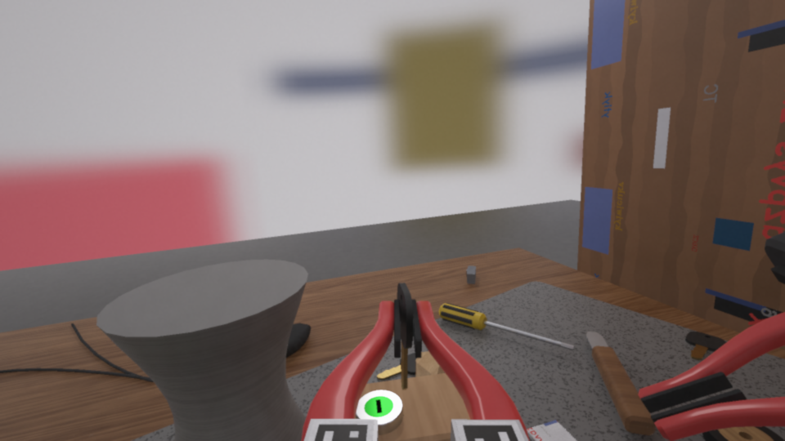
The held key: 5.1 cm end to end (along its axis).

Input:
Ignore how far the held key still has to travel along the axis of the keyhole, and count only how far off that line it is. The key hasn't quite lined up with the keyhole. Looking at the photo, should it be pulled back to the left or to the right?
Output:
It should be pulled back to the left.

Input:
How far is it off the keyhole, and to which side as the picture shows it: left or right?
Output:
12.8 mm to the right

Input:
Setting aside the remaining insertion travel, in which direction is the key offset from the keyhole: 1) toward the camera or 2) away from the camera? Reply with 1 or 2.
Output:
1

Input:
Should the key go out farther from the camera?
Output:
Yes

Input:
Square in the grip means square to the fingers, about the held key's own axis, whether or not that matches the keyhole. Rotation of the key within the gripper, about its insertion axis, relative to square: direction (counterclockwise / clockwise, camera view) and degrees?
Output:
counterclockwise, 8.2°

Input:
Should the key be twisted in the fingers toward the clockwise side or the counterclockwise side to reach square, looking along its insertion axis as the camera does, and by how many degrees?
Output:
the clockwise side, 8.2 degrees

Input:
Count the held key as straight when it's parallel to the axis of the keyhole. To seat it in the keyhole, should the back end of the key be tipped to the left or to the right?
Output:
left

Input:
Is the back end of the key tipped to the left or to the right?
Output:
right
